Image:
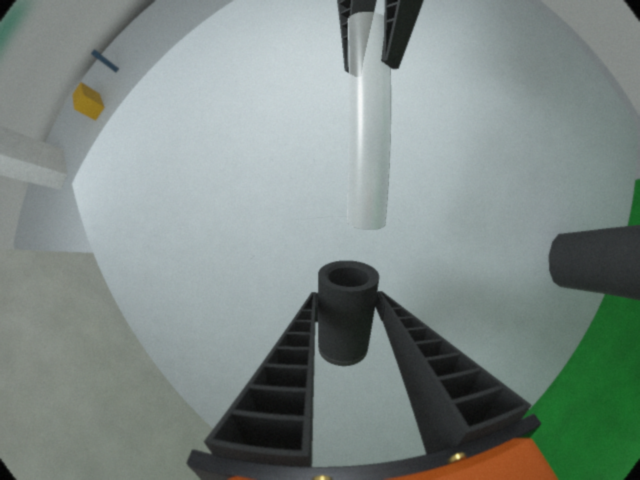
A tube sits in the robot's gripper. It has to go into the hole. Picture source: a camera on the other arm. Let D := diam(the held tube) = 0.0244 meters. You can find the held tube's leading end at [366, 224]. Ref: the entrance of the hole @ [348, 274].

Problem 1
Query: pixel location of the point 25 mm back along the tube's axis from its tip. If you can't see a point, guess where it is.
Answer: [368, 184]

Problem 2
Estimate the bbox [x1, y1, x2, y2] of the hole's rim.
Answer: [328, 264, 369, 285]

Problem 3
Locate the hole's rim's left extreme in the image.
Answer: [328, 272]

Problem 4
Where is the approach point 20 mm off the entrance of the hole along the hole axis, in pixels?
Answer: [350, 243]

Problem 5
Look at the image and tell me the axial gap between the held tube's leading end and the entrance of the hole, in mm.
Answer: 27

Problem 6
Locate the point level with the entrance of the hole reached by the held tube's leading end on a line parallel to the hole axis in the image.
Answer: [363, 263]

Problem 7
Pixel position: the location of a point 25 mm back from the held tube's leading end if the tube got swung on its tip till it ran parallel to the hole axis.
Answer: [368, 184]

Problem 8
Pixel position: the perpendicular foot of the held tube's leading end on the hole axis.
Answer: [351, 231]

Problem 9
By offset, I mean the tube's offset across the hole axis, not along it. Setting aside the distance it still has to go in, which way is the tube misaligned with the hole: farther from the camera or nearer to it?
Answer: Farther

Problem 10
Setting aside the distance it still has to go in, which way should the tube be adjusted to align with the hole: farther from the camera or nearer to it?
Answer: Nearer

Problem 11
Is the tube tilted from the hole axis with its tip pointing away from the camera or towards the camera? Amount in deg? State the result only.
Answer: 0°

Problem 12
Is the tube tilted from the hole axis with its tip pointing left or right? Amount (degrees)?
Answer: 0°

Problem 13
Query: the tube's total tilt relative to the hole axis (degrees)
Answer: 0
